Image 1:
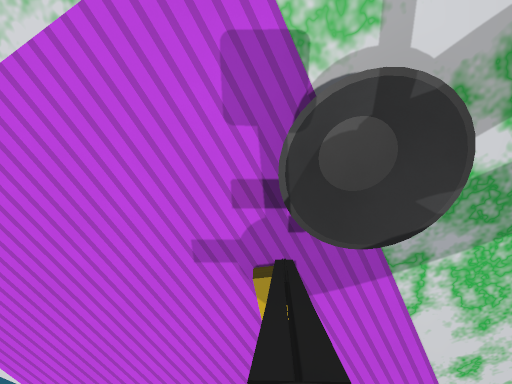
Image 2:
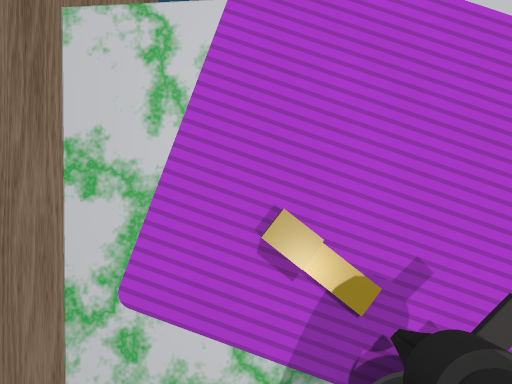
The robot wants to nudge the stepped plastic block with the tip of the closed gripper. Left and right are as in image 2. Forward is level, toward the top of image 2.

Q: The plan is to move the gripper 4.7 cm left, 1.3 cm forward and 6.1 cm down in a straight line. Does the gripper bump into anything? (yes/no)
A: yes
